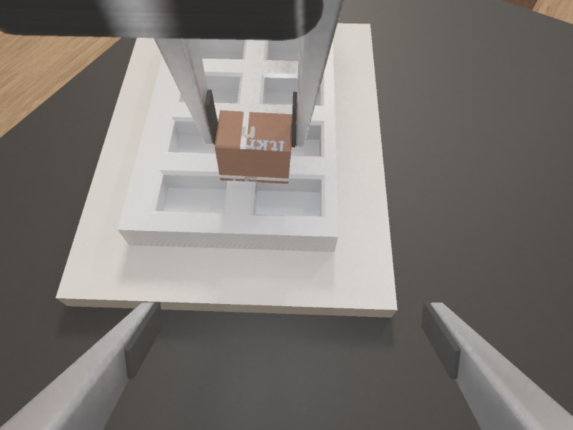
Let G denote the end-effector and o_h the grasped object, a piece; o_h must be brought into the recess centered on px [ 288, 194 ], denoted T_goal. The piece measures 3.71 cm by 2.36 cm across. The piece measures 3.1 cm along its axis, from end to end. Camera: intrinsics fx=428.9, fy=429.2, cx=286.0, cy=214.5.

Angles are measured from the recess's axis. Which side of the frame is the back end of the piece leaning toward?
Right

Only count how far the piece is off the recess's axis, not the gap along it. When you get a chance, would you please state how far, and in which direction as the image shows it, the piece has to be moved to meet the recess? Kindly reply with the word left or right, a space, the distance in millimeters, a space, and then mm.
right 17.3 mm

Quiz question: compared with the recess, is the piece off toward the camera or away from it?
Away from it

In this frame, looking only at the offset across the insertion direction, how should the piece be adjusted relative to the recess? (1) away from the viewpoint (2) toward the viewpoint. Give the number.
2
